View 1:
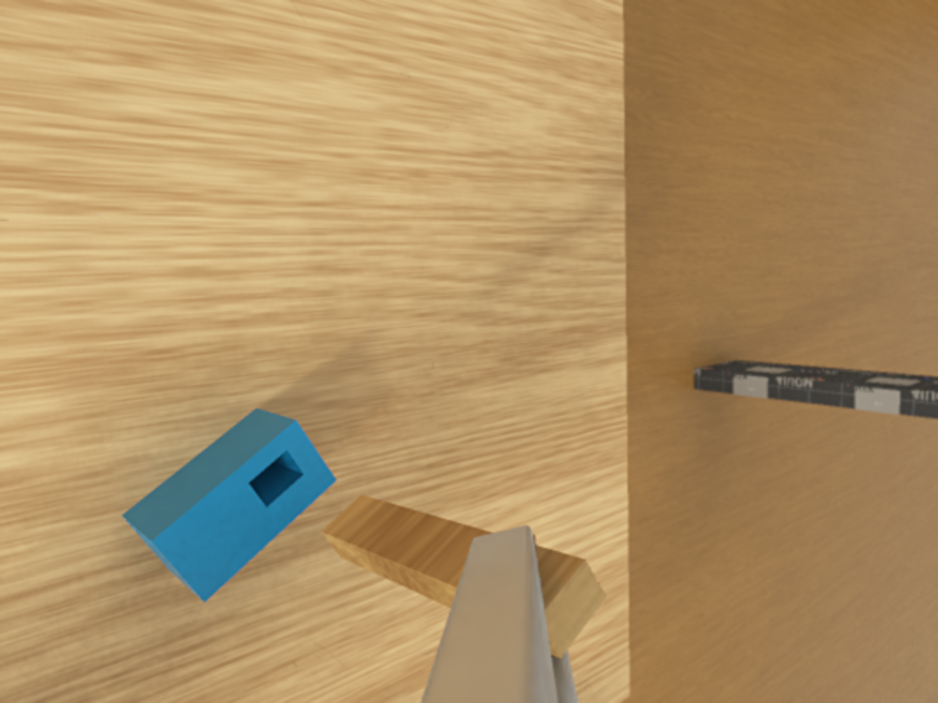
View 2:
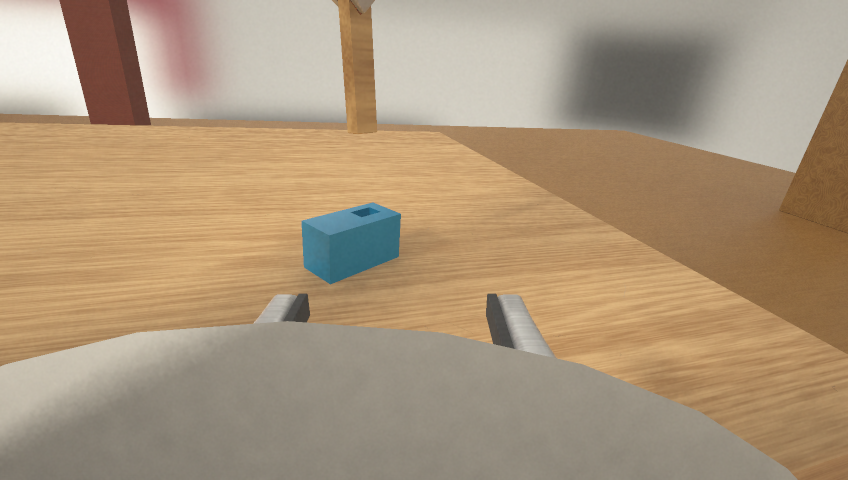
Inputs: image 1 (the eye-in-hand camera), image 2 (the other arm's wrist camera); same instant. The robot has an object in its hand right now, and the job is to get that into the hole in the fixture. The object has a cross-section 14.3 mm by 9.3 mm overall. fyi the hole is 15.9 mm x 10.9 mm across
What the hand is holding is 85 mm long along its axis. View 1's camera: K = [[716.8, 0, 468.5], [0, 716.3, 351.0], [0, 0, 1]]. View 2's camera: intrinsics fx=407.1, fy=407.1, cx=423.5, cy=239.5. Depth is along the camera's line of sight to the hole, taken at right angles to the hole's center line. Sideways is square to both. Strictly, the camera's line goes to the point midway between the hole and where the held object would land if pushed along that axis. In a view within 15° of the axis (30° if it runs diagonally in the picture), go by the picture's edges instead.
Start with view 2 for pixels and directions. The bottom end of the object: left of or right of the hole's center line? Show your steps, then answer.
Leading end at (362, 132), hole at (365, 212)
Gap along the axis ≈ 49.7 mm
Pushed straight in, it lands at (361, 213)
Its miss has a component of 4.0 px left
Scale that way ≈ 1.6 px/mm
Offset = 4.0 / 1.6 = 2.5 mm
Answer: left

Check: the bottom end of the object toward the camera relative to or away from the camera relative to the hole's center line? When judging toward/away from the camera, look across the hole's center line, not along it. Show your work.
View 2: leading end at (362, 132), hole at (365, 212)
View 1: leading end at (349, 525), hole at (276, 478)
Let g be the gap along the axis, d the offset away from view 2's camera, and s the offset to the right in view 2
s ≈ -2.5 mm
In view 2 it looks 45.7 mm out along the axis: 0.94 g + 0.35 d = 45.7
In view 1 it looks 3.2 mm across the axis (down is positive): -0.91 d - 0.41 s = 3.2
Solving: g = 49.5 mm, d = -2.4 mm
Answer: toward

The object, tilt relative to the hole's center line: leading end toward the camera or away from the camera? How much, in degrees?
toward, 5°

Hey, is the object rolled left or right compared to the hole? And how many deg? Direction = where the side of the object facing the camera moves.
left, 1°

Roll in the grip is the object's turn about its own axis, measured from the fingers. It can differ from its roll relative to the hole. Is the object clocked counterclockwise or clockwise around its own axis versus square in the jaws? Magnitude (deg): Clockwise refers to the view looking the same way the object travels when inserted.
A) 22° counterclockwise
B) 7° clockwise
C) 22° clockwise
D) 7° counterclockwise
D
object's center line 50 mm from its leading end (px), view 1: (458, 565)
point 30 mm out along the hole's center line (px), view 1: (322, 499)
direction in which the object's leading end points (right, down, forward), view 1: [-0.60, 0.02, 0.80]
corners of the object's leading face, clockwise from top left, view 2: (348, 133), (367, 131), (376, 132), (357, 134)
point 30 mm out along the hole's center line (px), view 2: (366, 165)
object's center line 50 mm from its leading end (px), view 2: (356, 37)
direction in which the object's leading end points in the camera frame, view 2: [0.01, 0.94, 0.34]
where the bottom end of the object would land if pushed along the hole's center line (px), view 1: (268, 486)

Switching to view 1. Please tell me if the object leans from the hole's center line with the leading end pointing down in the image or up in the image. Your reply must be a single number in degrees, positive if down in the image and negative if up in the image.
3

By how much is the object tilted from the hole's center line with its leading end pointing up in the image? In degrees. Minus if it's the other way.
-3
